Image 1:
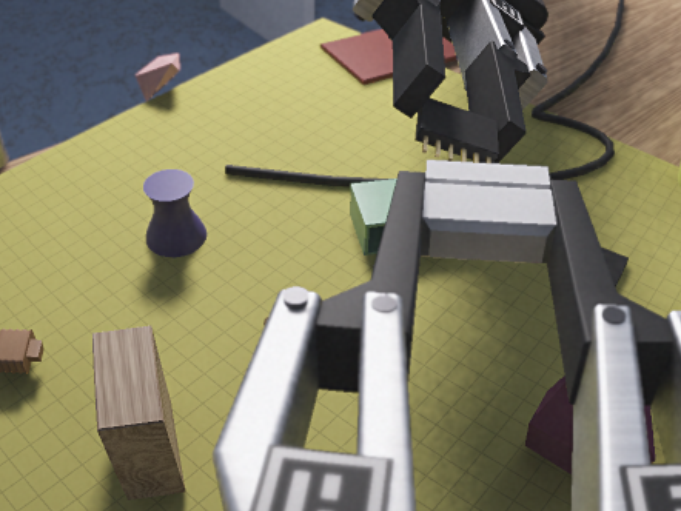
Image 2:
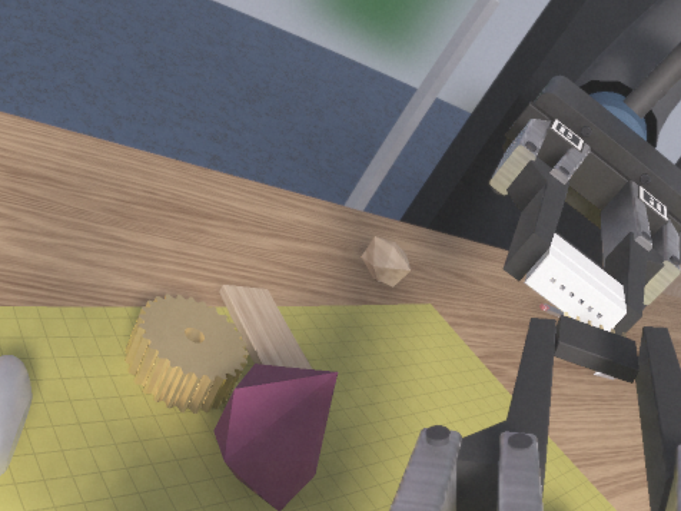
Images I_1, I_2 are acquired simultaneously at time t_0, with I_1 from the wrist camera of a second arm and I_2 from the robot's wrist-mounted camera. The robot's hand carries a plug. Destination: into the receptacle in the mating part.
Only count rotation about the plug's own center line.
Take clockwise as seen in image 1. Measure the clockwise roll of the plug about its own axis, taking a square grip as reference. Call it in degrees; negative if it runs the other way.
-16
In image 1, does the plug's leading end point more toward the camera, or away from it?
toward
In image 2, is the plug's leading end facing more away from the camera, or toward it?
away
